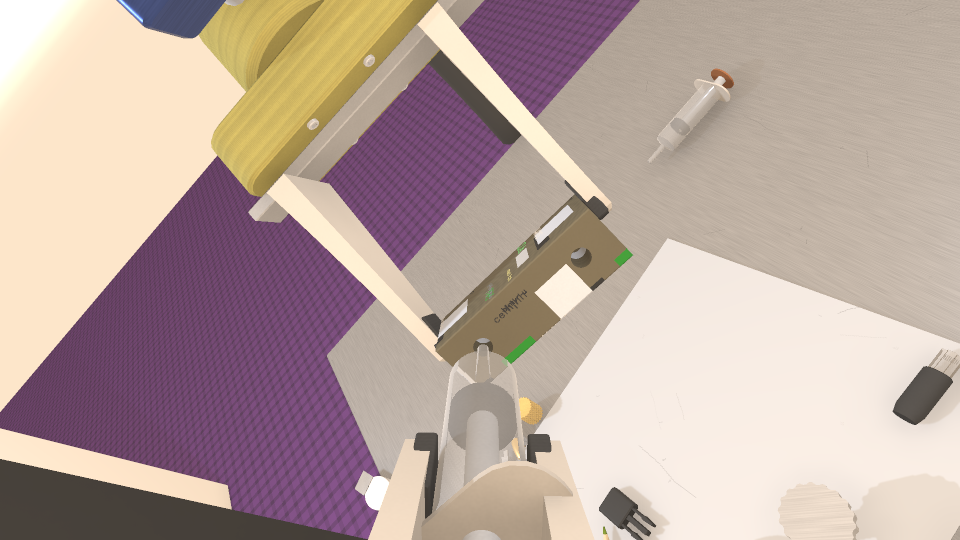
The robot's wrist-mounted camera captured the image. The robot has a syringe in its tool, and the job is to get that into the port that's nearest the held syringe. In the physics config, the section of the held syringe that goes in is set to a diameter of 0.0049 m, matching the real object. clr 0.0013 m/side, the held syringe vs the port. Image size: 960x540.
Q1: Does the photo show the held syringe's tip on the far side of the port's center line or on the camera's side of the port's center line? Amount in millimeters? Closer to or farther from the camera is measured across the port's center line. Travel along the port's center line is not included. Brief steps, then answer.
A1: Tip at (483, 349), port at (483, 347)
Gap along the axis ≈ 9.7 mm
Pushed straight in, it lands at (483, 338)
Its miss has a component of 8.8 px towards the camera
Scale that way ≈ 2.47 px/mm
Offset = 8.8 / 2.47 = 3.6 mm
Answer: Camera's side, 3.6 mm
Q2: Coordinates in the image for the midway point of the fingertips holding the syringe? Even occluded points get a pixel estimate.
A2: (482, 459)
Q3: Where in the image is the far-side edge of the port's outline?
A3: (483, 356)
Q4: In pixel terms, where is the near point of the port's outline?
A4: (483, 338)
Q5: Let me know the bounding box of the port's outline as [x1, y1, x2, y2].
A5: [473, 338, 493, 356]
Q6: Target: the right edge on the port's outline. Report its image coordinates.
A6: (493, 347)
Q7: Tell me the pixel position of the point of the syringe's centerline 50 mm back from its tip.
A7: (482, 426)
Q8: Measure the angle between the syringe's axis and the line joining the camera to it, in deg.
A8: 24 degrees
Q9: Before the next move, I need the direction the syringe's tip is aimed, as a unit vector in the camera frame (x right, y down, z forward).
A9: [0.01, -0.28, 0.96]
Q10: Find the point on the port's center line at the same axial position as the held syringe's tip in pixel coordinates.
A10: (483, 358)
